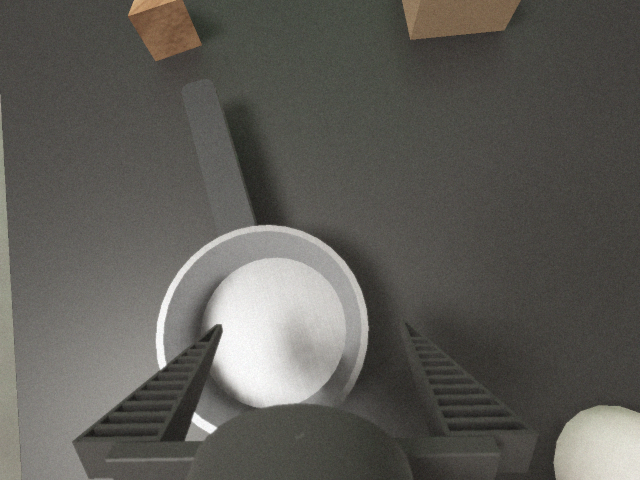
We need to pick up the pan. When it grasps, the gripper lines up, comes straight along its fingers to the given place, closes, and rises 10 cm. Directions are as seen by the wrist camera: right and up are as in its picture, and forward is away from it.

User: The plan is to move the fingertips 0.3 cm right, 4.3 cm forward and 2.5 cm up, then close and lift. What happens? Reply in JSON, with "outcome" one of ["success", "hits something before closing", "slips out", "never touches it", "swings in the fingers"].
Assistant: {"outcome": "swings in the fingers"}

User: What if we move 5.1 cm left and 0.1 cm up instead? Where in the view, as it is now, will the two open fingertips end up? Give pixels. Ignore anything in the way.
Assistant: (117, 325) and (293, 321)

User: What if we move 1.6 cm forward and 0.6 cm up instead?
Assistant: (231, 309) and (392, 305)

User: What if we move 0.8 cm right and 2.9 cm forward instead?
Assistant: (250, 314) and (401, 310)
